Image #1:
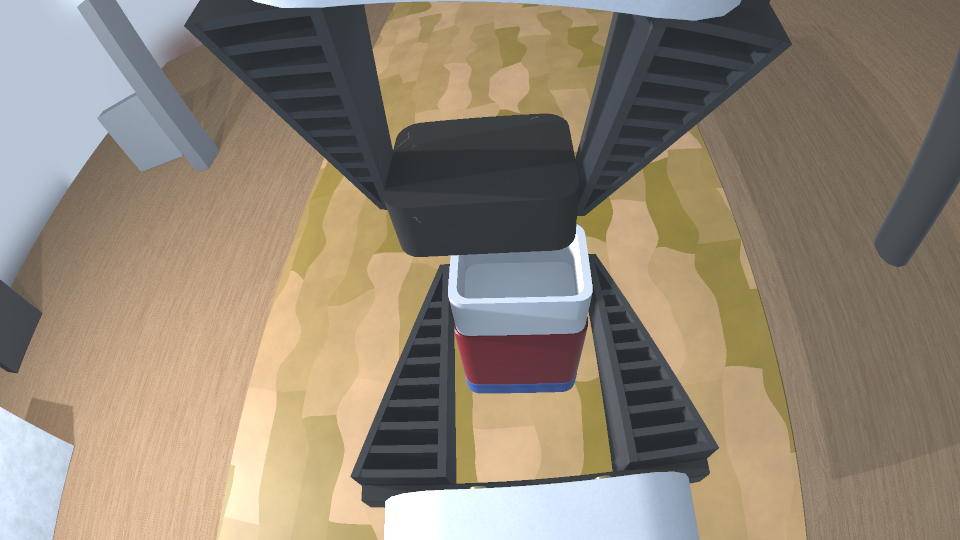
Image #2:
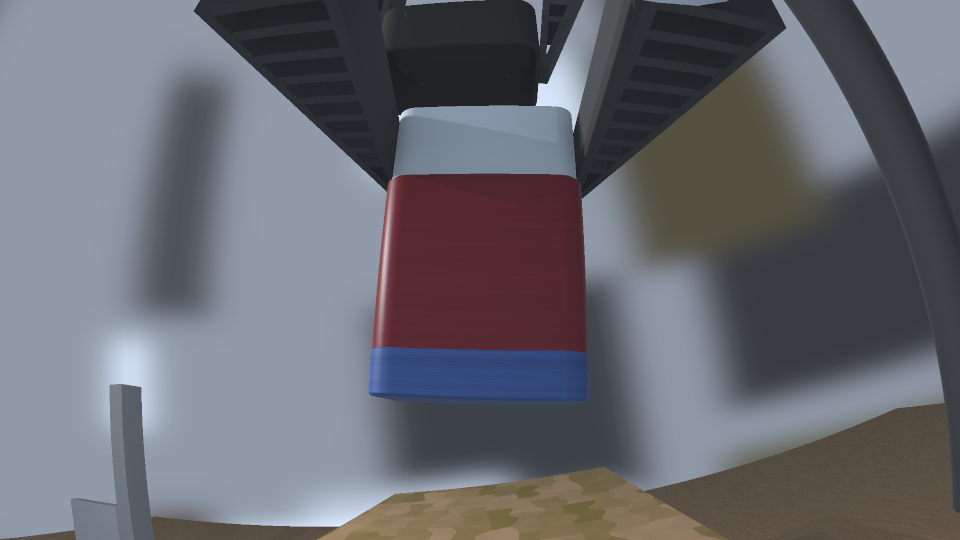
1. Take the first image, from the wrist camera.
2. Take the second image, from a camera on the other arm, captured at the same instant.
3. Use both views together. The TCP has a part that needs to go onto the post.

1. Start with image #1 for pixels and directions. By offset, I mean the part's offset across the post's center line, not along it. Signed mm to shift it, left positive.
-10.1 mm
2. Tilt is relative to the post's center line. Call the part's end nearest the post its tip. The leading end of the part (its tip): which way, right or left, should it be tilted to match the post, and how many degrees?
Left, 2°
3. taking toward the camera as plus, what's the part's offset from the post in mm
-2.5 mm
